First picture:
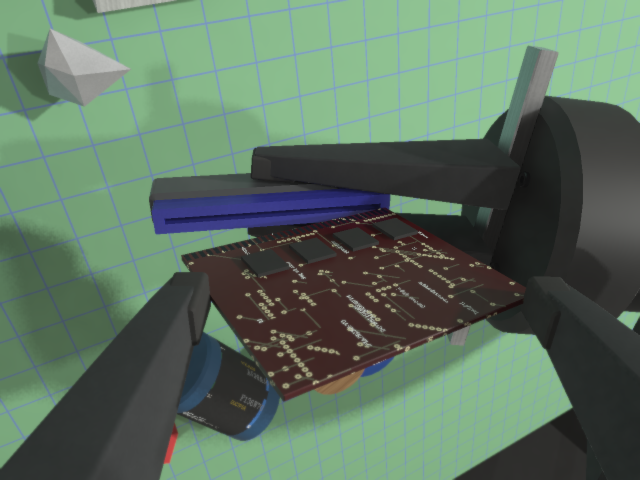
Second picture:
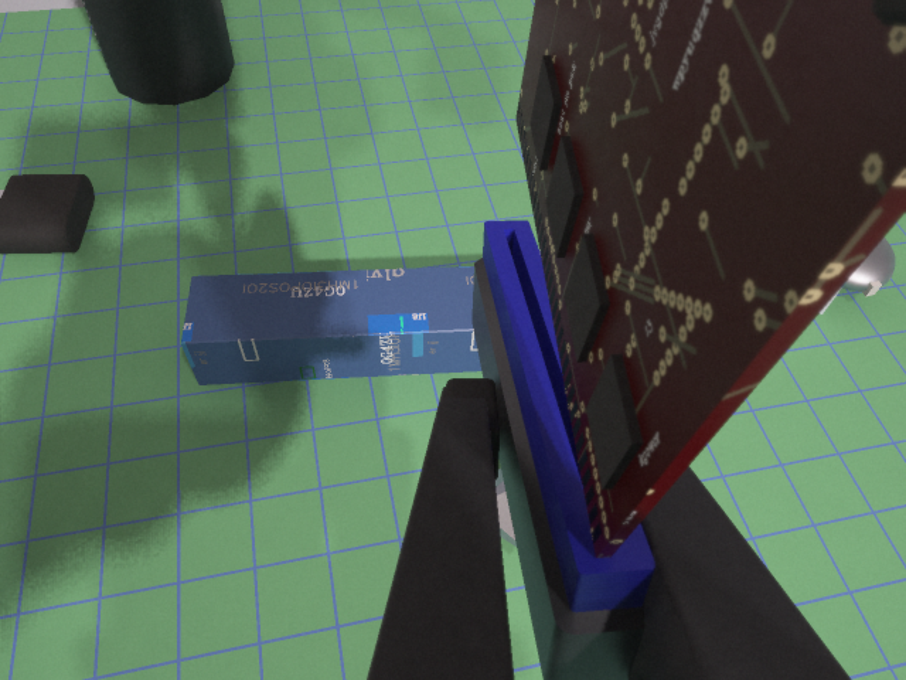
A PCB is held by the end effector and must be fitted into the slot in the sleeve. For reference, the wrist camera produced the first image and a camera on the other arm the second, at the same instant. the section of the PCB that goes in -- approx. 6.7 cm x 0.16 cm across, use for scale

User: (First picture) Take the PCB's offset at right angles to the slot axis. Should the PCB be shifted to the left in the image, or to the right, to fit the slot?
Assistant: It should be shifted to the left.

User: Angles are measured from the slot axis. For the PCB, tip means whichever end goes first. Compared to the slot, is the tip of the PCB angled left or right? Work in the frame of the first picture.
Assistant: Left.

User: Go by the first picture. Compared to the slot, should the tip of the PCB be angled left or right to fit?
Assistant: Right.

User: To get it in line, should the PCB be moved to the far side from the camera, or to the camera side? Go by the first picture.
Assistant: To the camera side, 2 mm.

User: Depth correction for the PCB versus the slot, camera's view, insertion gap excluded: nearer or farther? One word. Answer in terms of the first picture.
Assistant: nearer
